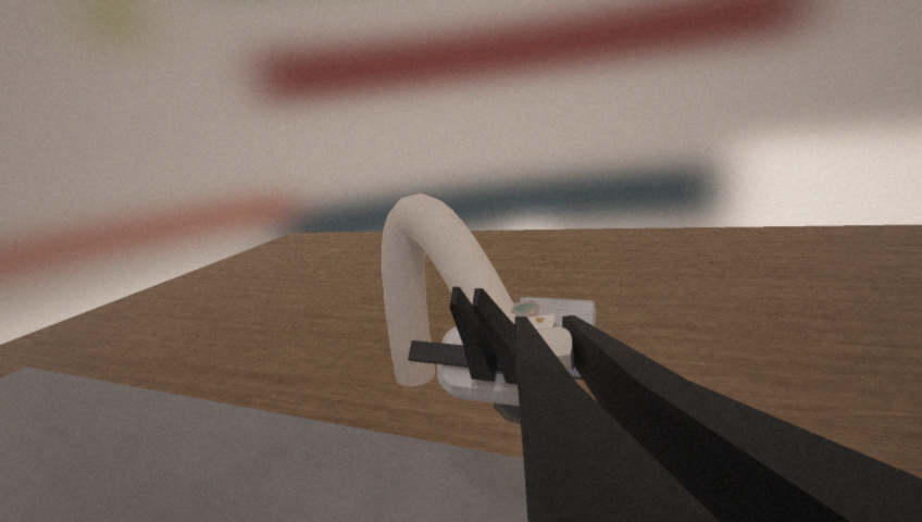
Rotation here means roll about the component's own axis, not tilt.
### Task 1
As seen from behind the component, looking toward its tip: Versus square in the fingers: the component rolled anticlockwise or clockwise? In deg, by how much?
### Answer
anticlockwise, 8 degrees
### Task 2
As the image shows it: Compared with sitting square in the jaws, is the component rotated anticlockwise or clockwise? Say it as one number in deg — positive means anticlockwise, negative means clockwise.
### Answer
8
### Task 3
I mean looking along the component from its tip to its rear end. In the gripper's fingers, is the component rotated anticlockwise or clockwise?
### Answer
clockwise
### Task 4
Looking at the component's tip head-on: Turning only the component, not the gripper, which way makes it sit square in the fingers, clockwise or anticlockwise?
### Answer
anticlockwise
